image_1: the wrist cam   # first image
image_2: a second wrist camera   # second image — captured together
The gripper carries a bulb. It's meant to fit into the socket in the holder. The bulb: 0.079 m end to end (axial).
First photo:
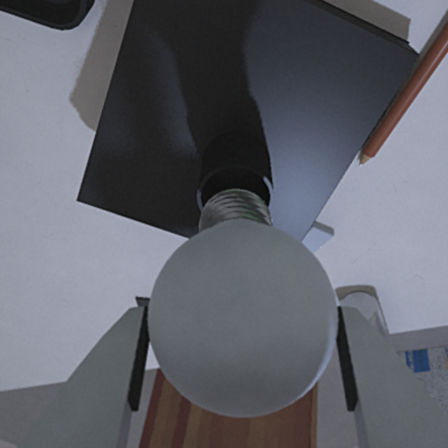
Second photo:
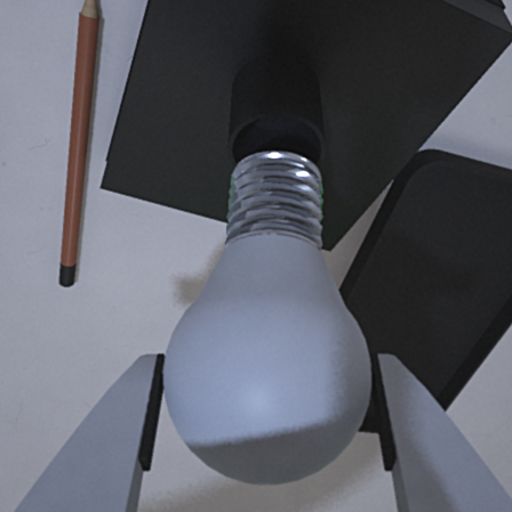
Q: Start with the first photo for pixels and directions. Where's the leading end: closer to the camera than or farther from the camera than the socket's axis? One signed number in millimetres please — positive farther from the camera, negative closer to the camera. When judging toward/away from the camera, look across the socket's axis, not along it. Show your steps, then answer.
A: The first photo: leading end at (235, 220), socket at (235, 198)
The second photo: leading end at (276, 177), socket at (276, 151)
Let g be the gap along the axis, d the offset away from the first photo's camera, and s the offset to the right in the first photo
s ≈ 0.1 mm
In the first photo it looks 7.8 mm out along the axis: 0.54 g + 0.84 d = 7.8
In the second photo it looks 7.2 mm out along the axis: 0.67 g - 0.74 d - 0.04 s = 7.2
Solving: g = 12.3 mm, d = 1.4 mm
Answer: 1.4

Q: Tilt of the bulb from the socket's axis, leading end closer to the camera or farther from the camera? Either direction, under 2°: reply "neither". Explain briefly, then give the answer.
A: If it were straight, the bulb would be seen about 35° from end-on
It's seen about 26° from end-on
Its tail end leans 35 - 26 = 9° closer to the camera, so its leading end points farther from the camera
Answer: Farther

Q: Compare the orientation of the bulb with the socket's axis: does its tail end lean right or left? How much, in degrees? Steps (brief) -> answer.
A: Leading end at (235, 220)
50 mm back along its center line: (241, 302)
If it were straight, that would be at (232, 326)
The difference has a component of 8.2 px right
At about 3.74 px/mm, that's 8.2 / 3.74 = 2.2 mm
Its tail end leans asin(2.2 / 50) = 3° that way, so its leading end points left
Answer: Right, 3°
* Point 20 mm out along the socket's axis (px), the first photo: (234, 229)
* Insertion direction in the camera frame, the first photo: [0.00, -0.55, 0.84]
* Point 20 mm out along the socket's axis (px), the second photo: (277, 200)
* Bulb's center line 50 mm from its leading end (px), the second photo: (268, 350)
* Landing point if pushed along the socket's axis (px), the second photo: (276, 148)
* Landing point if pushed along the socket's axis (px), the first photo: (235, 201)

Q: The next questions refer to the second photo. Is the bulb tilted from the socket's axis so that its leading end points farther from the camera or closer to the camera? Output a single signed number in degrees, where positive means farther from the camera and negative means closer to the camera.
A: -9

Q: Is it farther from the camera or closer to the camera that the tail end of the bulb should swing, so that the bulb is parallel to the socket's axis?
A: Closer
